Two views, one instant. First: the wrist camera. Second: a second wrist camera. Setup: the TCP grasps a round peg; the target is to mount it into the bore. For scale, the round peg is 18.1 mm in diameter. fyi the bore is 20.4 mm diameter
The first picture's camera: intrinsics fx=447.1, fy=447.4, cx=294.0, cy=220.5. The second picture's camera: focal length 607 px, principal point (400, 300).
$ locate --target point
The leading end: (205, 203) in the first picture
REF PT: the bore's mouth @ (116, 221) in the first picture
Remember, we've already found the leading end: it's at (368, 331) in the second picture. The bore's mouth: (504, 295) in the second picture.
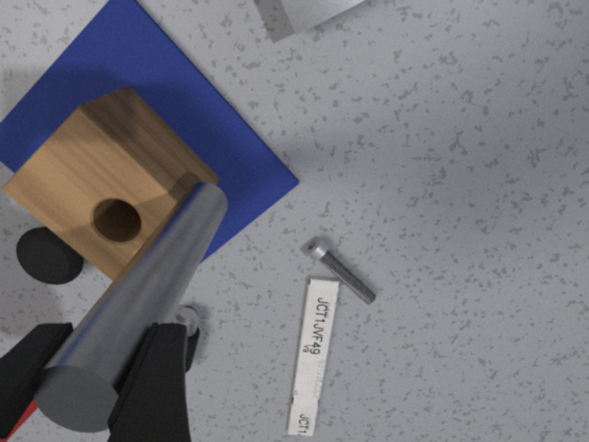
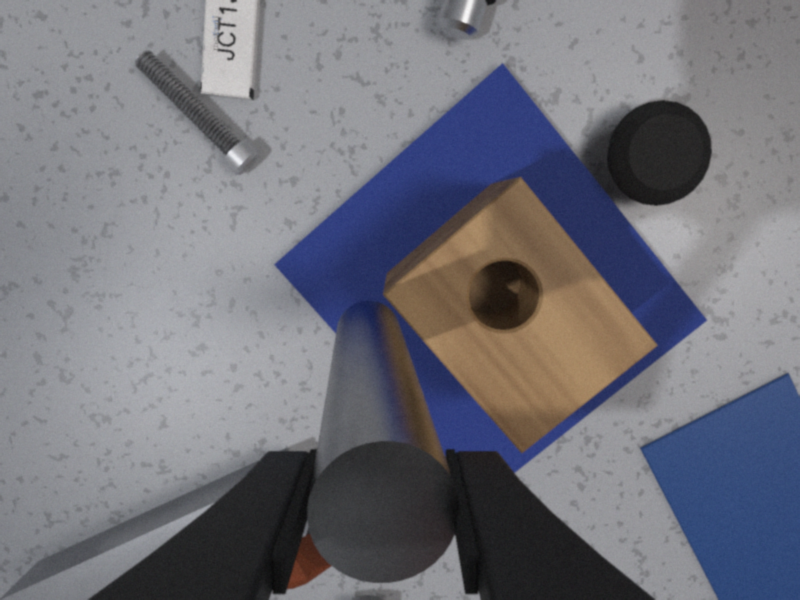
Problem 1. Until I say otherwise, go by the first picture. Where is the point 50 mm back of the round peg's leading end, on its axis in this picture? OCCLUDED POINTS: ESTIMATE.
(165, 265)

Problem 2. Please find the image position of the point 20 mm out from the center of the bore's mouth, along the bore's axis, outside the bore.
(97, 243)

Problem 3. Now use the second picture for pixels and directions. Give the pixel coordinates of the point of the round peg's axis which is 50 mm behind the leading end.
(372, 382)

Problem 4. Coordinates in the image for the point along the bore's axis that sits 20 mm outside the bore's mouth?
(517, 307)

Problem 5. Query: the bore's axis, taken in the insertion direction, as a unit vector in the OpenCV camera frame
[0.00, -0.15, 0.99]

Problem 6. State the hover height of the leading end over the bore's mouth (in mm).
3.0 mm

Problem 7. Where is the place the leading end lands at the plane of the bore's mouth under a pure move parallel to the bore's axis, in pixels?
(368, 329)

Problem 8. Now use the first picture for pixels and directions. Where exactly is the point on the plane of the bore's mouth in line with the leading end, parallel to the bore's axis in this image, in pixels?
(207, 200)

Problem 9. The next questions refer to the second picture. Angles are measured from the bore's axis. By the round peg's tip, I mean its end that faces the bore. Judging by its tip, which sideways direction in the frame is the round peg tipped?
Left

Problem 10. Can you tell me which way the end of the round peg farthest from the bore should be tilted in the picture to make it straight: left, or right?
Left

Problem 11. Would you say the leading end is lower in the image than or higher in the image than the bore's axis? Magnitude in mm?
lower, 9.9 mm
